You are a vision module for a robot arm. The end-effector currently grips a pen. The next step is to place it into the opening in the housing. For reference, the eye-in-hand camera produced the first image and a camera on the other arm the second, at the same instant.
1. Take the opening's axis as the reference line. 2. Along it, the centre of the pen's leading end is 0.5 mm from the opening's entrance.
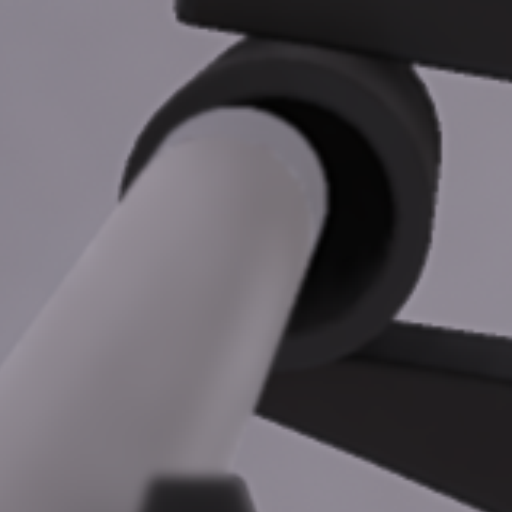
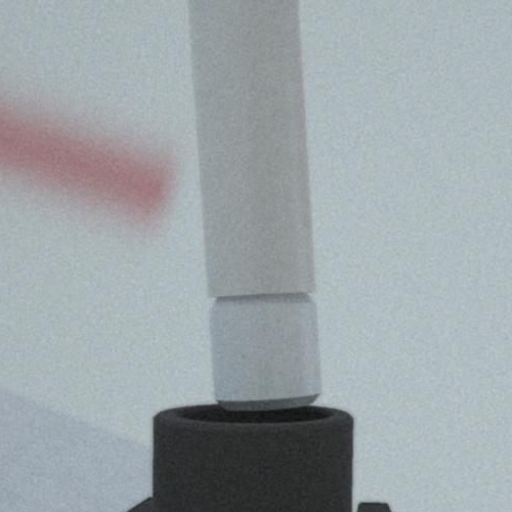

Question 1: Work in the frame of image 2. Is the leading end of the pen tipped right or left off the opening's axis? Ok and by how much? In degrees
Right, 4°

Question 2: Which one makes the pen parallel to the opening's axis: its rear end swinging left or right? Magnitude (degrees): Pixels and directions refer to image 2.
Right, 4°

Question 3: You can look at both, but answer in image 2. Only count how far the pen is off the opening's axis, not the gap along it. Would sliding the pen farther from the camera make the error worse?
Yes

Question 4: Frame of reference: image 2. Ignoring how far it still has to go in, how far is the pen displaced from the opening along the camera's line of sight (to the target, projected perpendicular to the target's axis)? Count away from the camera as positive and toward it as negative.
+2.1 mm

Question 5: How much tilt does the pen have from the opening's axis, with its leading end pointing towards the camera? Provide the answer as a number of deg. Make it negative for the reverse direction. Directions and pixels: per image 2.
1

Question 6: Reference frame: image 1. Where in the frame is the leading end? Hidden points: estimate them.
(237,193)

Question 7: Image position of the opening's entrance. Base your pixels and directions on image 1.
(275,215)

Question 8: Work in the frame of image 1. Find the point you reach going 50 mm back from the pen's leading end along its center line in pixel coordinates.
(111,429)

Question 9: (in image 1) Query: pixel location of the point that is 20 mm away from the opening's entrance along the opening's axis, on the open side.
(248,265)

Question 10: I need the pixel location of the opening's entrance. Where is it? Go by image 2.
(255,413)

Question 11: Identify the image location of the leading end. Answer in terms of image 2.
(269,405)

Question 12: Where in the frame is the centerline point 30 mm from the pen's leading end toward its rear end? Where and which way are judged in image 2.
(248,78)

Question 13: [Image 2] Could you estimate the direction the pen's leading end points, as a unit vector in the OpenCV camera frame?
[0.05, 1.00, 0.07]

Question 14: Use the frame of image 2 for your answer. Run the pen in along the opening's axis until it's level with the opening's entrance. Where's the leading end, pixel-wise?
(269,410)

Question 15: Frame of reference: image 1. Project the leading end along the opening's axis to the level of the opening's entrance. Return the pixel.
(238,192)

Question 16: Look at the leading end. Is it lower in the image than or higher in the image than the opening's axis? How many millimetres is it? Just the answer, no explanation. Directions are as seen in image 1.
Higher, 1.3 mm

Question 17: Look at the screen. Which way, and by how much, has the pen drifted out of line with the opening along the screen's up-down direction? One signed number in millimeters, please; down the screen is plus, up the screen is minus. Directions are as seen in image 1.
-1.3 mm
